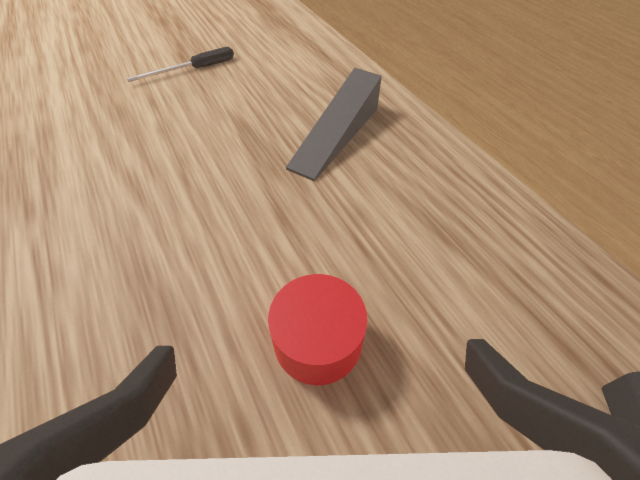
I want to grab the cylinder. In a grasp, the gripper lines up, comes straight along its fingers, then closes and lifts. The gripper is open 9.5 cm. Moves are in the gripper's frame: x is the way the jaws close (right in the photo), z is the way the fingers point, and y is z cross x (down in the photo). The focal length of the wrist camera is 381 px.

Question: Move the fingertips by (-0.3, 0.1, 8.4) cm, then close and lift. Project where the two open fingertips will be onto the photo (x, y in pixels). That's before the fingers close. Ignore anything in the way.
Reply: (225, 281) and (400, 278)

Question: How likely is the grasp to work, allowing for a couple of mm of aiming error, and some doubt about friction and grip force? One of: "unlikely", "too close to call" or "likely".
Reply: unlikely

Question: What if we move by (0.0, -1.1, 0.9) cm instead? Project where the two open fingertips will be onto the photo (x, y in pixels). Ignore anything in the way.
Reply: (181, 317) and (457, 312)

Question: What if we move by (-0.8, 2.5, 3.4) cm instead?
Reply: (189, 373) and (411, 368)

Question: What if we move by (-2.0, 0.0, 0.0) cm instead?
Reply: (114, 363) and (405, 357)

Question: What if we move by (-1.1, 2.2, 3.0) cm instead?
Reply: (179, 372) and (407, 367)
